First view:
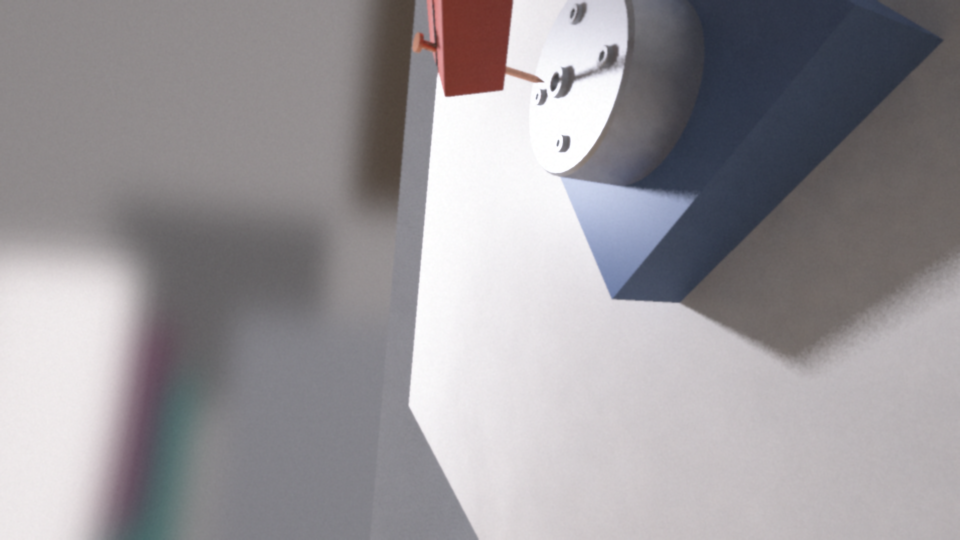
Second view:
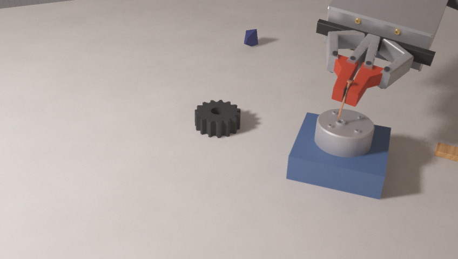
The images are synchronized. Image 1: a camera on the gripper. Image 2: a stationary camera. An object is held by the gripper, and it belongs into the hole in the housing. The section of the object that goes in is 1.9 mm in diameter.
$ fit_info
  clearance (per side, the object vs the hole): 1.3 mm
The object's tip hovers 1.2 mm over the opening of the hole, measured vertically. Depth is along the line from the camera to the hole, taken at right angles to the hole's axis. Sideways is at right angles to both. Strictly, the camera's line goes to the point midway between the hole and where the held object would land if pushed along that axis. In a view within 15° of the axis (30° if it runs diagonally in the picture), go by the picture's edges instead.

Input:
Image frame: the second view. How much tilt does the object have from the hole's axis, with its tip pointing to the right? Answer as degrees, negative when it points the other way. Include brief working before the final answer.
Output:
Tip at (337, 120)
30 mm back along its center line: (348, 86)
If it were straight, that would be at (343, 87)
The difference has a component of 4.7 px to the right
At about 1.32 px/mm, that's 4.7 / 1.32 = 3.6 mm
Its rear end leans asin(3.6 / 30) = 7° that way, so its tip points to the left
=> -7
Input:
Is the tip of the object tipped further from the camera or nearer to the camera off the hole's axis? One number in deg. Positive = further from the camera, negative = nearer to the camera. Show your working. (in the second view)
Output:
Tip at (337, 120)
30 mm back along its center line: (348, 86)
If it were straight, that would be at (343, 87)
The difference has a component of 1.9 px further from the camera
At about 0.57 px/mm, that's 1.9 / 0.57 = 3.3 mm
Its rear end leans asin(3.3 / 30) = 6° that way, so its tip points nearer to the camera
=> -6
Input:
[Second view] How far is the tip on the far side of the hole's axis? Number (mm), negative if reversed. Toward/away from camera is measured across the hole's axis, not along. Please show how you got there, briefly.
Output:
The second view: tip at (337, 120), hole at (340, 121)
The first view: tip at (544, 82), hole at (554, 81)
Let g be the gap along the axis, d the offset away from the second view's camera, and s the offset to the right in the second view
s ≈ -2.6 mm
In the second view it looks 0.2 mm out along the axis: 0.86 g + 0.5 d = 0.2
In the first view it looks 0.6 mm across the axis (down is positive): -0.94 d + 0.35 s = 0.6
Solving: g = 1.2 mm, d = -1.6 mm
=> -1.6
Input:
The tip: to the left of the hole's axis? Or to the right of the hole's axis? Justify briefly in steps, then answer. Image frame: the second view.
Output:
Tip at (337, 120), hole at (340, 121)
Gap along the axis ≈ 1.2 mm
Pushed straight in, it lands at (337, 121)
Its miss has a component of 3.3 px to the left
Scale that way ≈ 1.26 px/mm
Offset = 3.3 / 1.26 = 2.6 mm
=> left
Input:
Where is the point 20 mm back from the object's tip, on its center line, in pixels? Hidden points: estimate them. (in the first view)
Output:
(476, 60)
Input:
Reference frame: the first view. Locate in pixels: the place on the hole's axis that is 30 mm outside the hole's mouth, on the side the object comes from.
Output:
(438, 54)
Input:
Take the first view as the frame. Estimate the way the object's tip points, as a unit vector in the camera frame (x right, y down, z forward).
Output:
[0.87, 0.06, 0.49]
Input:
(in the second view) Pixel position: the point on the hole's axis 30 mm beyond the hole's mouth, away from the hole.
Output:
(346, 88)
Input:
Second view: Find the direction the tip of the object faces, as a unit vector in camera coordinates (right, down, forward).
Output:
[-0.17, 0.87, 0.46]
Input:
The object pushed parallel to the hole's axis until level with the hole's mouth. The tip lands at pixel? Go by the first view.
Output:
(549, 83)
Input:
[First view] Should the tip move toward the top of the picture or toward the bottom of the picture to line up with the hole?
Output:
up
